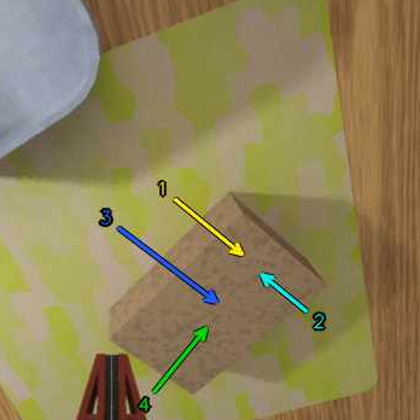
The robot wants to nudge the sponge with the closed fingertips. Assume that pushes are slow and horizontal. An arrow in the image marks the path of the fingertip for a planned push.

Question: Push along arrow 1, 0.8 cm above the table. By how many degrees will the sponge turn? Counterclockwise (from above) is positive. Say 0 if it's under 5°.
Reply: -28
